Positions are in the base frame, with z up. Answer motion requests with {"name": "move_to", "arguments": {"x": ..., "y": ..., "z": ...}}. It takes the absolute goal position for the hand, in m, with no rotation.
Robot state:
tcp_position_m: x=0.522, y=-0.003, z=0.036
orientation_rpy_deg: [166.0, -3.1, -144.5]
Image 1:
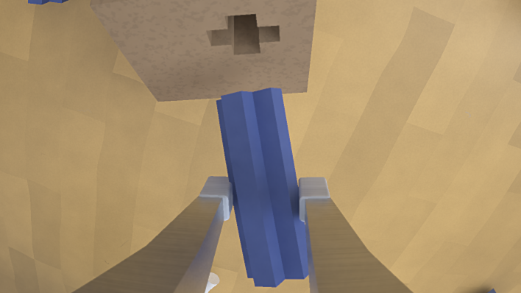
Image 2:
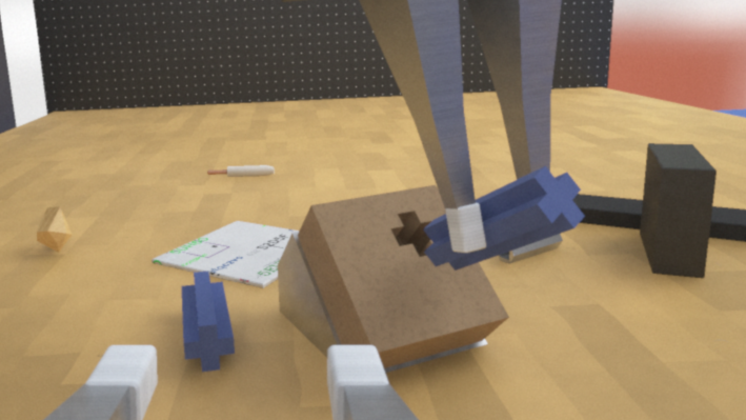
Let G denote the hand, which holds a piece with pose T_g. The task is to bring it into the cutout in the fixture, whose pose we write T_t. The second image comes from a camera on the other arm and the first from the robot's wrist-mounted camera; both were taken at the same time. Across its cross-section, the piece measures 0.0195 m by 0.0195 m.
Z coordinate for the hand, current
0.036 m
